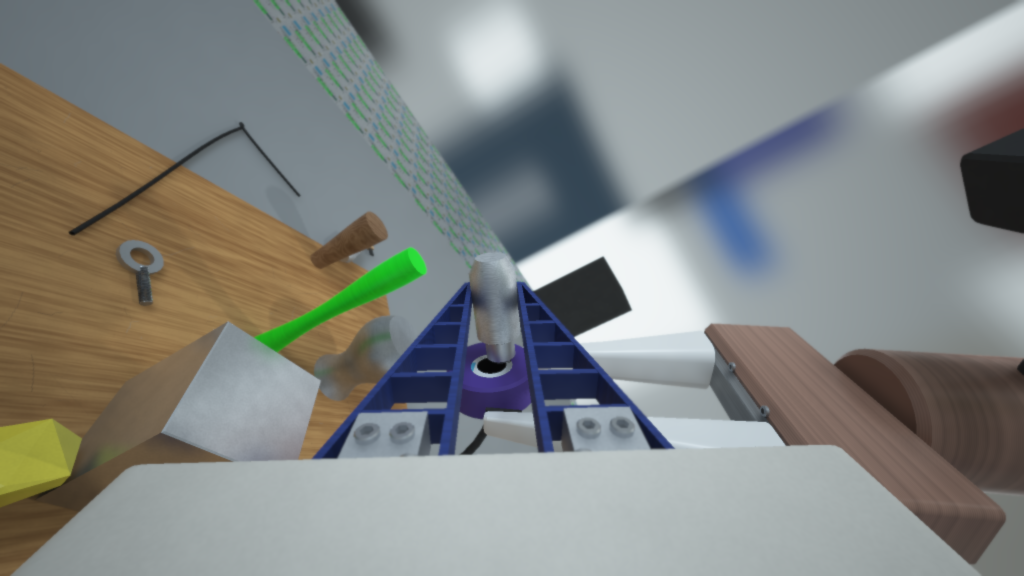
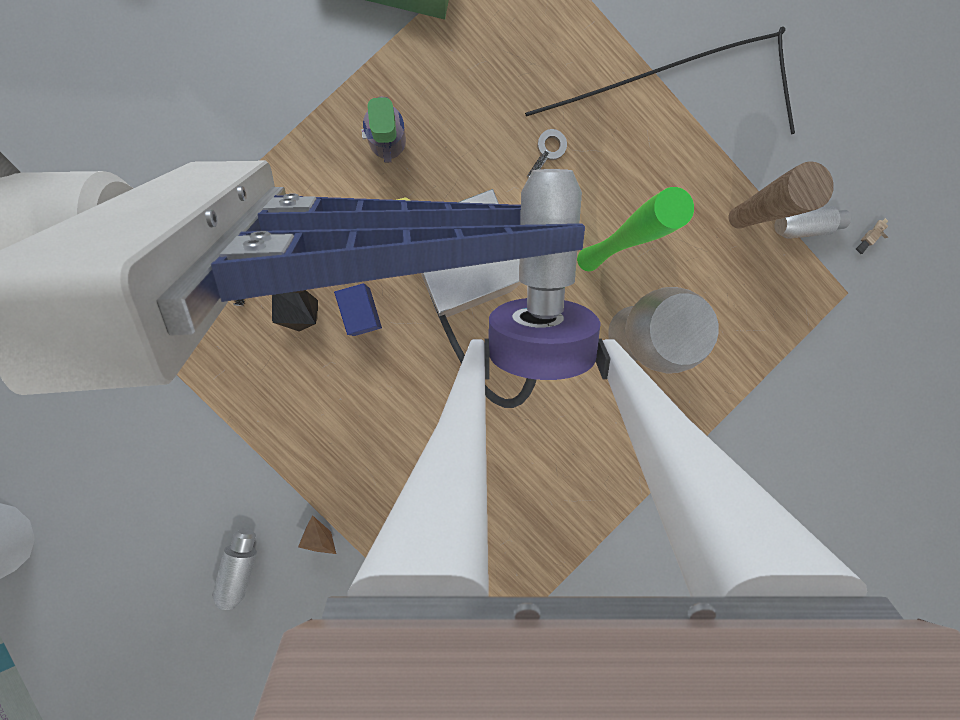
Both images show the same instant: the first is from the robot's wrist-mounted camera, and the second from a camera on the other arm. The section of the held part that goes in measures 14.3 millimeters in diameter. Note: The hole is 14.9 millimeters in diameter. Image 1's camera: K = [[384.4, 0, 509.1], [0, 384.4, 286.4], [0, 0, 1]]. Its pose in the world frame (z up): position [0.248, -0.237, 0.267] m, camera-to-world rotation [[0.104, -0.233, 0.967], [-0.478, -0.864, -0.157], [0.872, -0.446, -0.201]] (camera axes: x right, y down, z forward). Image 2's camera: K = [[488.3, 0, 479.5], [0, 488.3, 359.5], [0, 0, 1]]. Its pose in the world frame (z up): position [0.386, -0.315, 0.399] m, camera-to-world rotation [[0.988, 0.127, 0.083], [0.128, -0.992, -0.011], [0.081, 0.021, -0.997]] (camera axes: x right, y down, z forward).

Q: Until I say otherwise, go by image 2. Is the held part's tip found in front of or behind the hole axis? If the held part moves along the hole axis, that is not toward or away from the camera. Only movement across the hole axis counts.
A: in front

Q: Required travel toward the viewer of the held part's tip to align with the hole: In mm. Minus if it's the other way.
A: -5

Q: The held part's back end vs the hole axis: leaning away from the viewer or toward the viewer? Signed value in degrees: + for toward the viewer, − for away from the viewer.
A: -2

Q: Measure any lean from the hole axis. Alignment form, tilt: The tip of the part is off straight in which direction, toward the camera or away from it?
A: The tip is off straight by 2° toward the camera.

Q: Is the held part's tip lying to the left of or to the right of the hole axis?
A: right

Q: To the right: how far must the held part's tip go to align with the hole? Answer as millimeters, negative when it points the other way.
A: -3
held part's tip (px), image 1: (501, 357)
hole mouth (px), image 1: (491, 365)
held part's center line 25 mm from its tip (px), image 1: (496, 313)
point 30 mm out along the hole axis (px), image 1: (487, 311)
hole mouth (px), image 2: (538, 316)
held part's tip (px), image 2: (544, 314)
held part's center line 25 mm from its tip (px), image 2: (548, 251)
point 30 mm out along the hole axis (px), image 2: (542, 243)
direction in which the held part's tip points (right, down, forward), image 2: [0.01, 0.90, 0.43]
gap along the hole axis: 3 mm
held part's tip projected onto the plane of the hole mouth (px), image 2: (544, 321)
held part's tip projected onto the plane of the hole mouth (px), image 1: (501, 363)
